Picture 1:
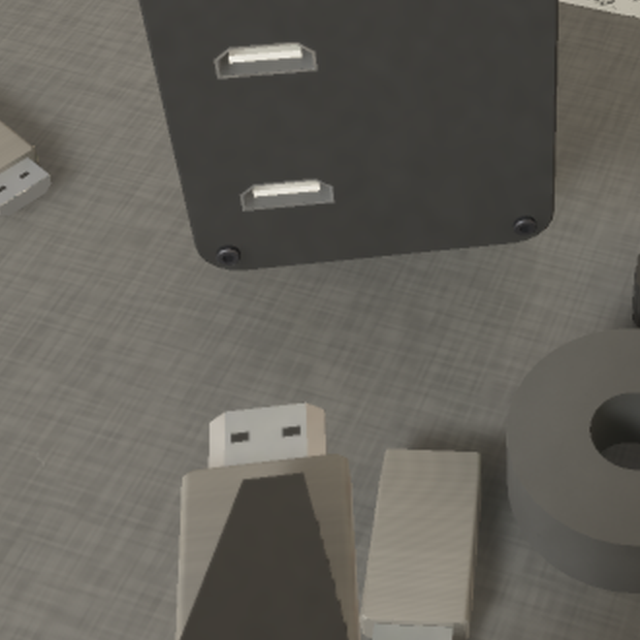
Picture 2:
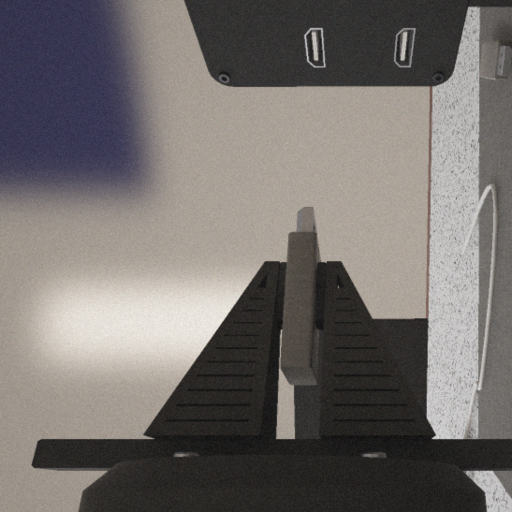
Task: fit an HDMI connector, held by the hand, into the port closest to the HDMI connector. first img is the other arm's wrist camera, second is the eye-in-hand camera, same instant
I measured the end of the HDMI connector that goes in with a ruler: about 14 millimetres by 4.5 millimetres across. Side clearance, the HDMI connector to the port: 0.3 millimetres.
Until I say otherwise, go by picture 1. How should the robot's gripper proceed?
It's lined up and straight, so push it straight in.
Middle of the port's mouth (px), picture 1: (265, 59)
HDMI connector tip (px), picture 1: (267, 416)
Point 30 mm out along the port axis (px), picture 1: (266, 195)
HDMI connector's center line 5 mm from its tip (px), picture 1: (268, 450)
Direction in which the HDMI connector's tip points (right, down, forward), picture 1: [-0.15, -0.68, 0.72]
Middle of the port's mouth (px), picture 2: (314, 48)
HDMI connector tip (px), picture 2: (307, 220)
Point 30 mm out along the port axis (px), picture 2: (311, 115)
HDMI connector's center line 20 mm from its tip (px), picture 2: (304, 284)
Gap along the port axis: 68.3 mm
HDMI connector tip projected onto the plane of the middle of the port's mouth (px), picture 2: (315, 48)
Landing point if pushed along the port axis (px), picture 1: (264, 60)
